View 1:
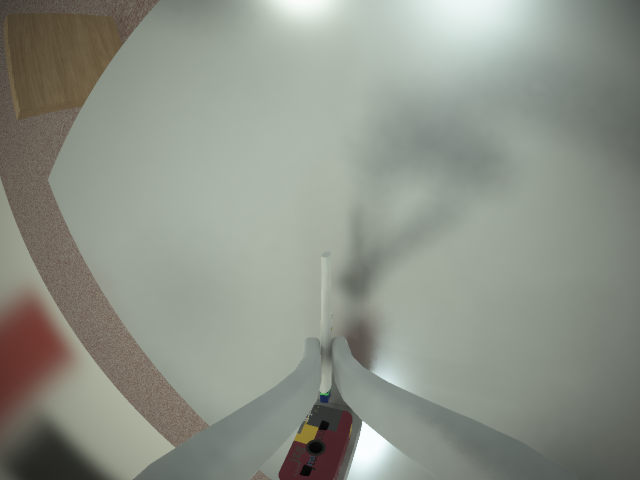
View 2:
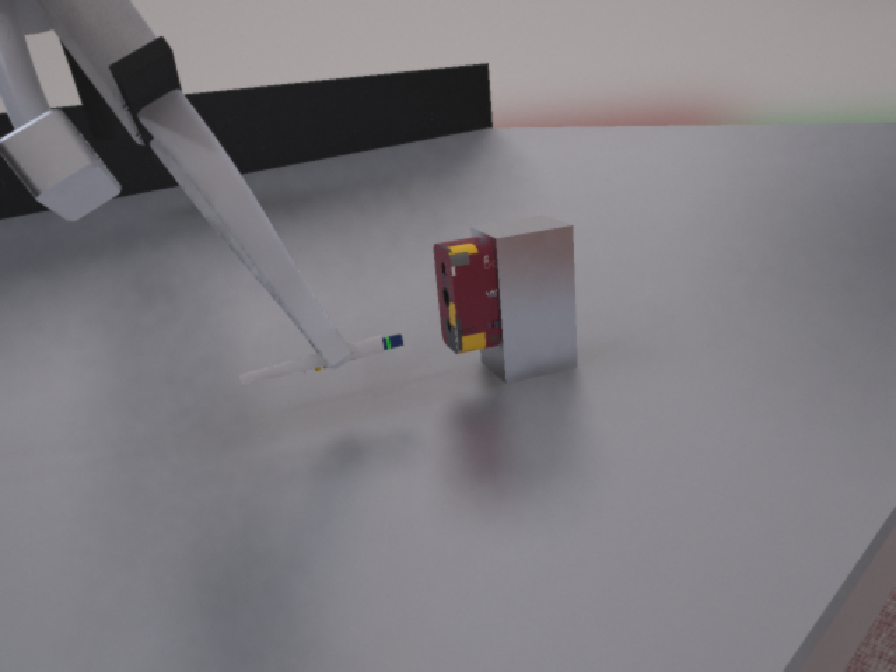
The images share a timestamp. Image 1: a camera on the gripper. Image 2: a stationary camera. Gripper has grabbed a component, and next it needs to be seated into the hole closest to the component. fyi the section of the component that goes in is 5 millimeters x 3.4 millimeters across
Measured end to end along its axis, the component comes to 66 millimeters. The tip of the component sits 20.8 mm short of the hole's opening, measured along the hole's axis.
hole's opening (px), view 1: (324, 425)
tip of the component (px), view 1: (325, 398)
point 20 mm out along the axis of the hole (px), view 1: (323, 403)
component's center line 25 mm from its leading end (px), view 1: (325, 357)
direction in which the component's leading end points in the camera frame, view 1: [0.01, 0.93, 0.37]
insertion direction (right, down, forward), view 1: [0.02, 0.91, 0.42]
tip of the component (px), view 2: (401, 338)
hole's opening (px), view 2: (449, 325)
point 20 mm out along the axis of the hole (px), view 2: (403, 334)
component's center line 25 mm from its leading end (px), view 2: (342, 353)
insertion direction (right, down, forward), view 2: [0.94, -0.19, 0.28]
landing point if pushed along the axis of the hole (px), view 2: (449, 329)
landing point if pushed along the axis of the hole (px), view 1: (325, 422)

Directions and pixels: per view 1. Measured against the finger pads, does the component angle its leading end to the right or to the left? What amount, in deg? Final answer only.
0°

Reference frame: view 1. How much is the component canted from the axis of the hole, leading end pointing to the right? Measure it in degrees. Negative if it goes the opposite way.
-1

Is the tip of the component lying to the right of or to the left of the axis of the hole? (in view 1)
right

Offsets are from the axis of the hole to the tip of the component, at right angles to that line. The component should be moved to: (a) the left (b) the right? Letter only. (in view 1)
a

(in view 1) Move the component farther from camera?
No

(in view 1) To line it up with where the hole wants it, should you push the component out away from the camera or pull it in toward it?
Pull in

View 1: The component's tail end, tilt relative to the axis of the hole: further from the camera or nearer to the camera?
further

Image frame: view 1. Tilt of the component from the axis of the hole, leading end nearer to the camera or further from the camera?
nearer
